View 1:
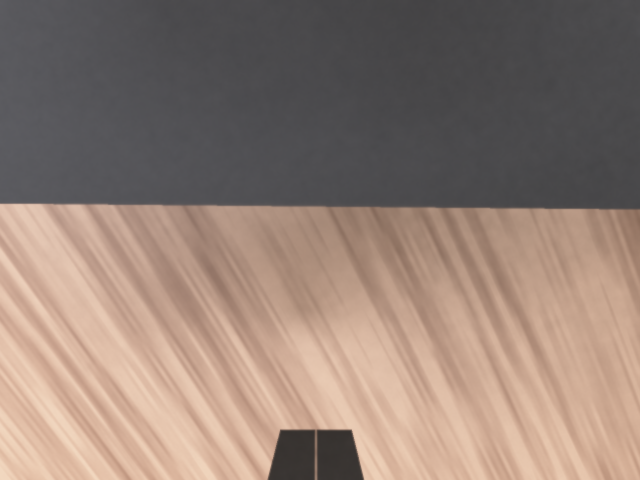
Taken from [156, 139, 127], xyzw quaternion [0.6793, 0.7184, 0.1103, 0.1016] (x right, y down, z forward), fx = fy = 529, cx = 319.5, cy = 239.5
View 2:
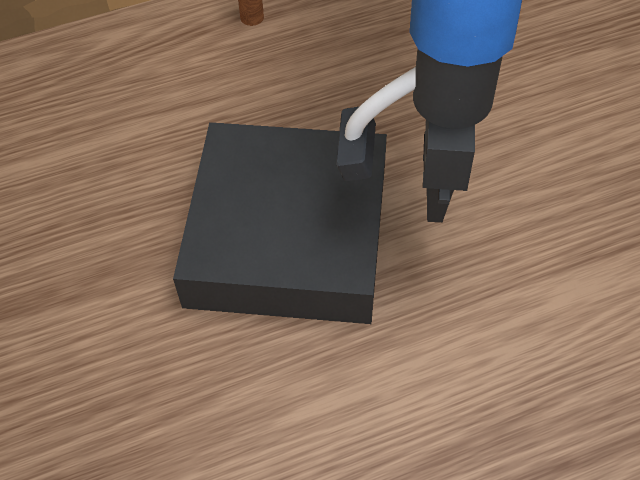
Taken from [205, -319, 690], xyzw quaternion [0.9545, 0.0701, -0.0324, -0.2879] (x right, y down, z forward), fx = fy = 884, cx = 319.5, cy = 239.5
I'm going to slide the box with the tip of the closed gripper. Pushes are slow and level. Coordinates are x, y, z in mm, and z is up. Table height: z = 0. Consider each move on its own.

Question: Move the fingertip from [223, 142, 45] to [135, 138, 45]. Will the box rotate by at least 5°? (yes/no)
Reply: no

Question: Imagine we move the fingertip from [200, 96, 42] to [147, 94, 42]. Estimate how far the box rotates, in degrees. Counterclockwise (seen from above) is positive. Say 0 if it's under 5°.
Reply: -8

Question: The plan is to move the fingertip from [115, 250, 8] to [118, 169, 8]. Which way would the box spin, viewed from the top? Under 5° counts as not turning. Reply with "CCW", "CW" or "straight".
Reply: CW

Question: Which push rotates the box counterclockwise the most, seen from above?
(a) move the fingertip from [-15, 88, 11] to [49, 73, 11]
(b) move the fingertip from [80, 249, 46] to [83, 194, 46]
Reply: (a)
